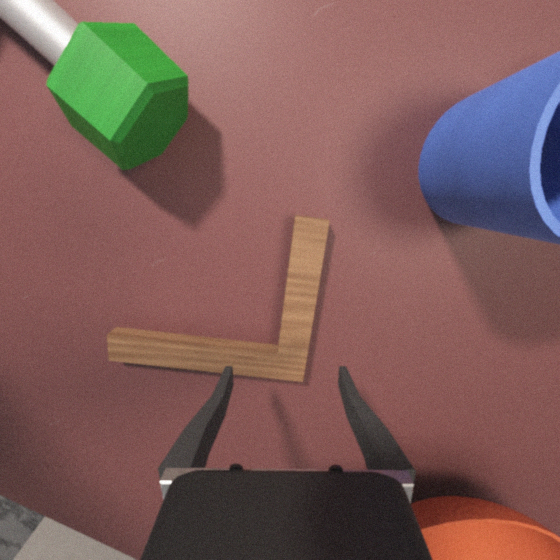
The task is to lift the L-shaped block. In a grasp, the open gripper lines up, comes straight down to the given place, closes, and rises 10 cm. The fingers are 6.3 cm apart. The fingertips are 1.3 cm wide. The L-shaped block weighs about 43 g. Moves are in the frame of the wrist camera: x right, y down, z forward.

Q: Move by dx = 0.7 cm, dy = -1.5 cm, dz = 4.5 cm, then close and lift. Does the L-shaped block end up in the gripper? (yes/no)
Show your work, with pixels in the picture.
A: Open fingertips: (252, 336) and (335, 336)
Their height above the table: 0.8 cm
Way in: clear.
The fingers overlap it by 0.5 cm from their tips.
Width at the pads: 2.3 cm
Once gripped, the pads press on it about 5° from head-on.
Weight: about 43 g
Center of mass: (244, 329), 3.8 cm horizontally from the middle of where it's gripped
The pads can hold that.
Answer: yes
